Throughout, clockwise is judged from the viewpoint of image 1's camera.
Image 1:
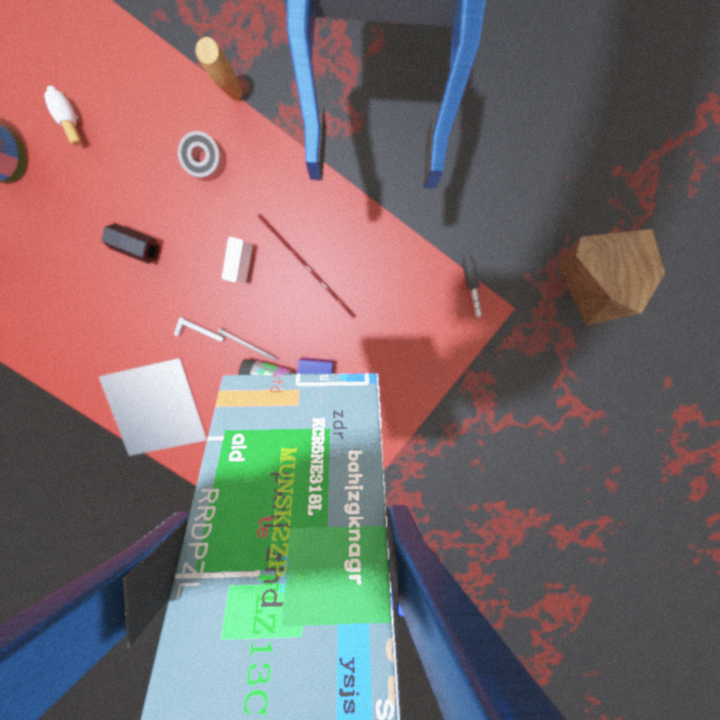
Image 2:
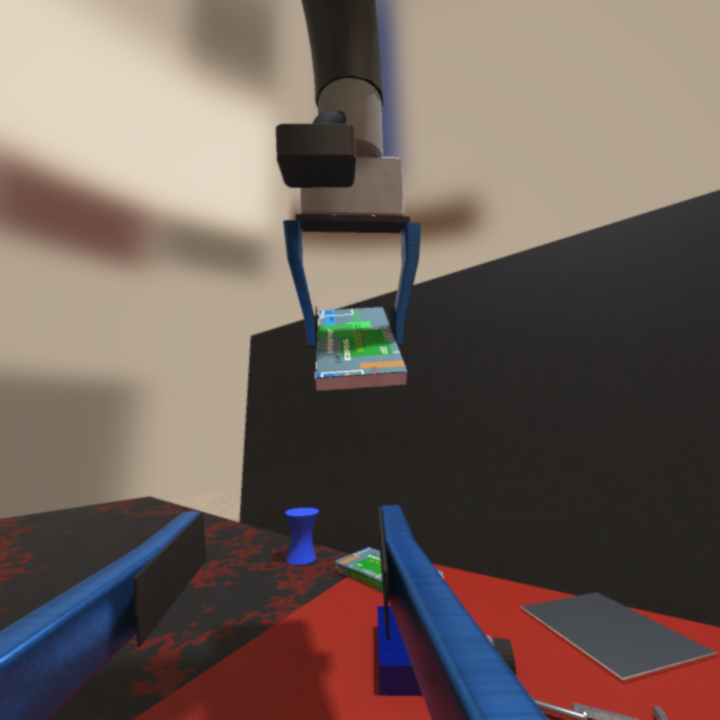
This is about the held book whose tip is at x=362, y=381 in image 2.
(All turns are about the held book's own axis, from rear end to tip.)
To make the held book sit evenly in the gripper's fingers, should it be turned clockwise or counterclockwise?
counterclockwise
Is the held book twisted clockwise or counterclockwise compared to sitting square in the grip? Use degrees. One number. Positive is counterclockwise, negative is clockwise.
-3
